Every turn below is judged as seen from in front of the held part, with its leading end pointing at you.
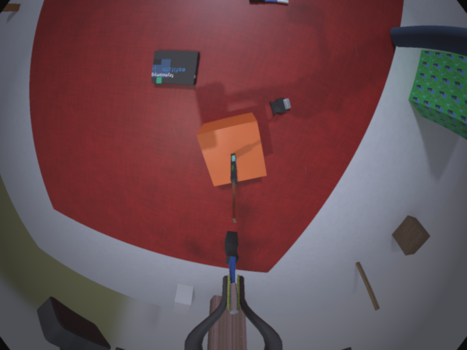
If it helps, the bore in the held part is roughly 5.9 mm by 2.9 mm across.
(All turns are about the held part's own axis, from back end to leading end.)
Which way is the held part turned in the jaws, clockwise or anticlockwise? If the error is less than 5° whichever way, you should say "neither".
anticlockwise
